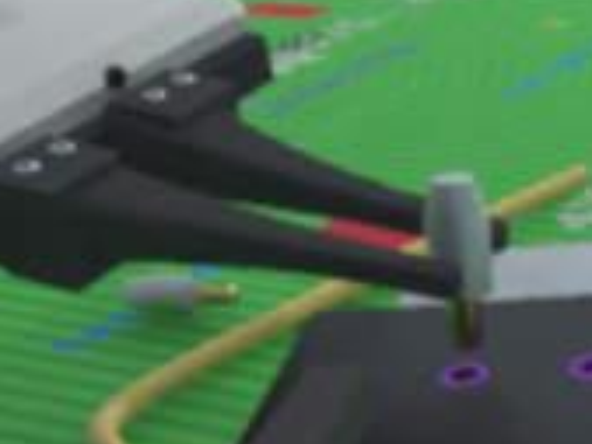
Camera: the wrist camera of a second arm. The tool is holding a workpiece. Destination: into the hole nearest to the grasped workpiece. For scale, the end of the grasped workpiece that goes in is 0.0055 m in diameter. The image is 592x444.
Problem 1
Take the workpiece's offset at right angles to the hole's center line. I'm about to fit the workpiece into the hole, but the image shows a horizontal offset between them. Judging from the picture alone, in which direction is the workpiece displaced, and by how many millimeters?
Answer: Right, 1.7 mm.

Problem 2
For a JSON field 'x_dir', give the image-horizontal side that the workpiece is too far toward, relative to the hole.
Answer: right

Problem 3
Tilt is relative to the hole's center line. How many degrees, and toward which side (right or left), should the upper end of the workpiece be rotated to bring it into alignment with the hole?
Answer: 5° to the left

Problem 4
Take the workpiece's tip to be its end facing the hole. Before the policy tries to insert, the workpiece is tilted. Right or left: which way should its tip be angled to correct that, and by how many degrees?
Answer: Right, 5 degrees

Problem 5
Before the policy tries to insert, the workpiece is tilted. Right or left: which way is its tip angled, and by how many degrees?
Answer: Left, 5 degrees

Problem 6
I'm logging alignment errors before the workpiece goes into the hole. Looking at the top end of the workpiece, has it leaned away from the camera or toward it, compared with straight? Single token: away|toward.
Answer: away

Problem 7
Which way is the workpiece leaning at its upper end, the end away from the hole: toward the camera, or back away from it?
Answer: Back away from it
